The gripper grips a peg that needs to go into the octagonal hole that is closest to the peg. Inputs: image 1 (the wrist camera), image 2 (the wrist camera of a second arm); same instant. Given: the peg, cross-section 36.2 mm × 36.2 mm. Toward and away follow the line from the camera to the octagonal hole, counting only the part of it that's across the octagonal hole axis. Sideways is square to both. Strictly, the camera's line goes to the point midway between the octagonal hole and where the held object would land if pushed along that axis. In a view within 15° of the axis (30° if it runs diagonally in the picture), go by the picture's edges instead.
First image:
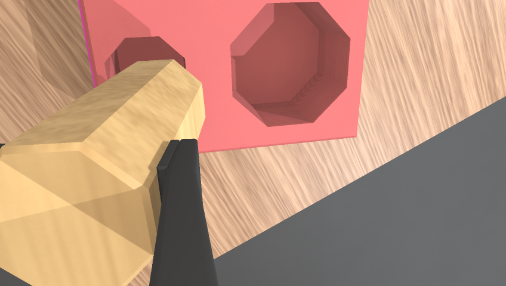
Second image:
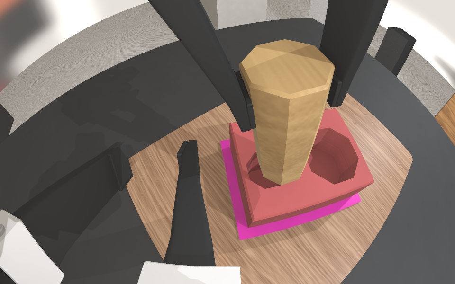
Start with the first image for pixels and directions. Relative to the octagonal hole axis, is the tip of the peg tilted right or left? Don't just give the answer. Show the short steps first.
Tip at (162, 101)
50 mm back along its center line: (128, 145)
If it were straight, that would be at (159, 145)
The difference has a component of 31.7 px left
At about 3.34 px/mm, that's 31.7 / 3.34 = 9.5 mm
Its back end leans asin(9.5 / 50) = 11° that way, so its tip points right
Answer: Right
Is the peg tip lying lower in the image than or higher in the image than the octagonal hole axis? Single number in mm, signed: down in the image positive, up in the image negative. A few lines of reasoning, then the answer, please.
Tip at (162, 101), octagonal hole at (147, 76)
Gap along the axis ≈ 22.4 mm
Pushed straight in, it lands at (163, 89)
Its miss has a component of 13.3 px down in the image
Scale that way ≈ 2.05 px/mm
Offset = 13.3 / 2.05 = 6.5 mm
Answer: 6.5
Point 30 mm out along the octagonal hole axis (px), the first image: (143, 92)
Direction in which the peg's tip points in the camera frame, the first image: [-0.01, -0.38, 0.93]
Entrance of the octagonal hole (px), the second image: (267, 168)
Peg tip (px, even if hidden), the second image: (282, 162)
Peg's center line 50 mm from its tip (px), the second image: (285, 125)
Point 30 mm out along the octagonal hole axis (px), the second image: (273, 151)
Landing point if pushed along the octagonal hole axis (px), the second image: (276, 173)
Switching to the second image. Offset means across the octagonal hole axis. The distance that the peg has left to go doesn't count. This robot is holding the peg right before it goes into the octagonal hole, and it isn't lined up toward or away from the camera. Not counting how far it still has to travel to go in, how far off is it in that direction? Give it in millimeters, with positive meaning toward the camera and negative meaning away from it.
+1.0 mm
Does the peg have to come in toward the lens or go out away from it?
out
